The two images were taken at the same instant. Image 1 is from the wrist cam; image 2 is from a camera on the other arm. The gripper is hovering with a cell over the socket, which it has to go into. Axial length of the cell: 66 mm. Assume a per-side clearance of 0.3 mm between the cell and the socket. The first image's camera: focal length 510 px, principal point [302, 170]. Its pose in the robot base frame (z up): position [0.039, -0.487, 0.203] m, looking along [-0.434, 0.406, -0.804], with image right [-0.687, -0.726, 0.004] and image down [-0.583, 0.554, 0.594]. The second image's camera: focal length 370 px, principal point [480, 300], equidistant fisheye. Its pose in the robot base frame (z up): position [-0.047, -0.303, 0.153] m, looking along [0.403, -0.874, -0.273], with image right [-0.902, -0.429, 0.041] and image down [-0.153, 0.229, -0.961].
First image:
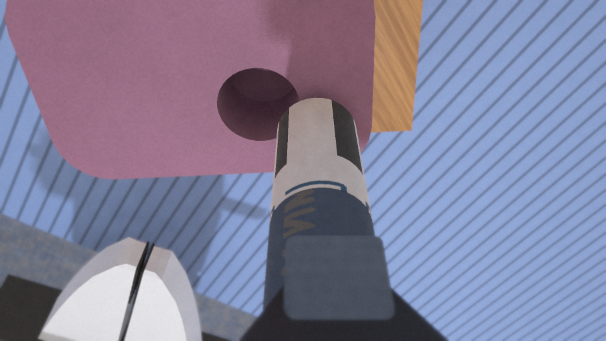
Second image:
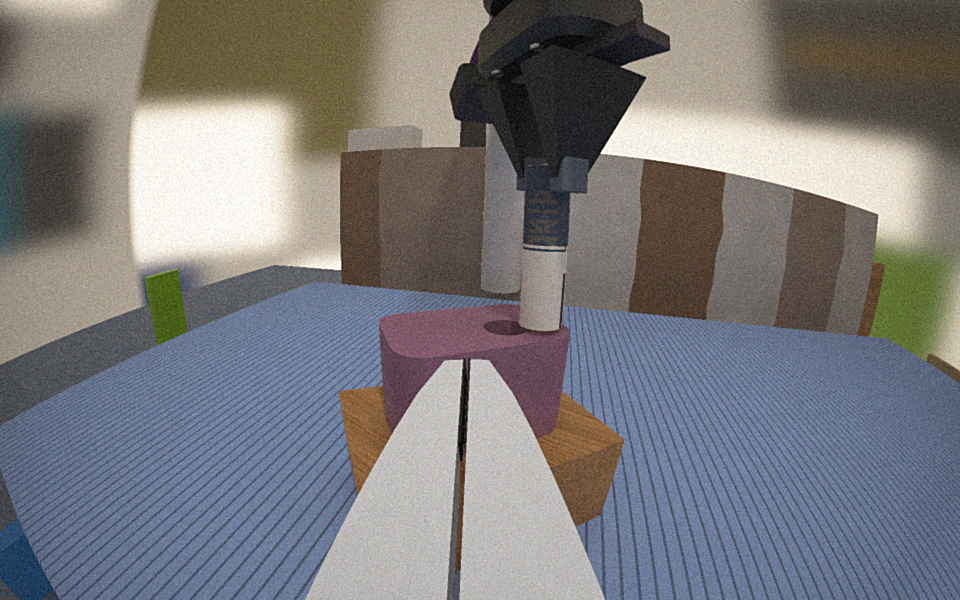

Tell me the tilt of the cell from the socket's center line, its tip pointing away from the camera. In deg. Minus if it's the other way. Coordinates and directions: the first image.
2
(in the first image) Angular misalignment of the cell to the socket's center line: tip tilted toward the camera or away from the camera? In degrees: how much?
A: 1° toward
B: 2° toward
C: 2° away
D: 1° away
C
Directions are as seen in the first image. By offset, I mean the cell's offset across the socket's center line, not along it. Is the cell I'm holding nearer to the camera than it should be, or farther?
It's farther than it should be.
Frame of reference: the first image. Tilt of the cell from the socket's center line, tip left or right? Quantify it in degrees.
0°
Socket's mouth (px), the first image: [258, 106]
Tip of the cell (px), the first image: [316, 132]
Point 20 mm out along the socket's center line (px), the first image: [251, 156]
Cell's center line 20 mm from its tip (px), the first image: [319, 183]
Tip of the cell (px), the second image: [540, 324]
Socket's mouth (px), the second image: [505, 327]
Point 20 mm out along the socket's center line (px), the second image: [508, 281]
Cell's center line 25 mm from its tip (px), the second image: [544, 265]
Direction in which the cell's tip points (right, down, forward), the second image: [-0.03, 0.97, 0.24]
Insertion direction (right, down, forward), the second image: [-0.04, 0.96, 0.27]
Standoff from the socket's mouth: 2.0 mm
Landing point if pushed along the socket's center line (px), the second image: [539, 329]
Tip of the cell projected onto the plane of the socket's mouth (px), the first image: [316, 128]
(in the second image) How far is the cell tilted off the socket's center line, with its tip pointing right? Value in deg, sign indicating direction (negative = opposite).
1
